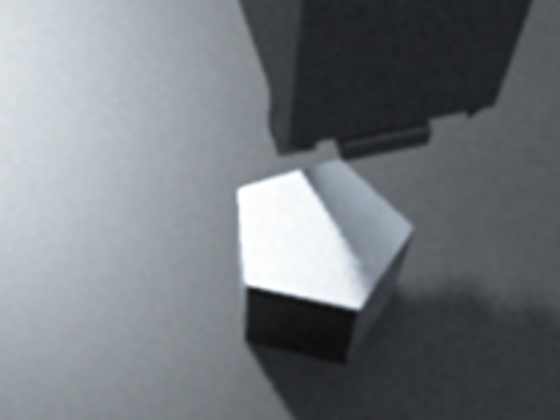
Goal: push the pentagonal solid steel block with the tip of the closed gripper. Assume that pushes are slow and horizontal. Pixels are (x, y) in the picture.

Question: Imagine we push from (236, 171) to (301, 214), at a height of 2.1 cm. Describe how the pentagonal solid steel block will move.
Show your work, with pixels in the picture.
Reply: In the picture, it goes mostly right.
The center of mass is at (314, 264). Projected to the push's height, it's at (316, 256).
The push's line passes above the center of mass.
Pushing right, above the center of mass, turns it clockwise.
Answer: It slides, and turns clockwise by about 5° (seen from above).
